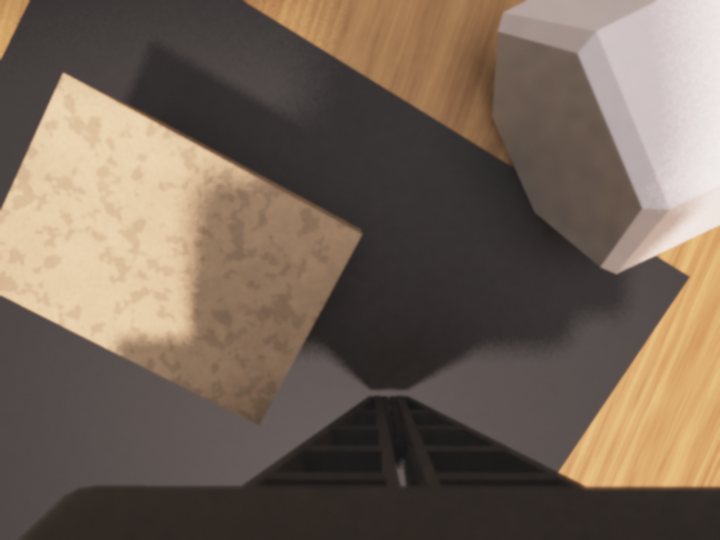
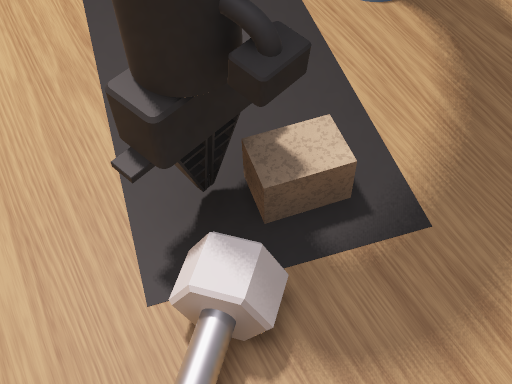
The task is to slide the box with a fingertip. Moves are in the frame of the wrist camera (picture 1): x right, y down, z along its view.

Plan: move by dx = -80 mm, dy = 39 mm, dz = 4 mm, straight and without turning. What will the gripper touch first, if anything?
Nothing
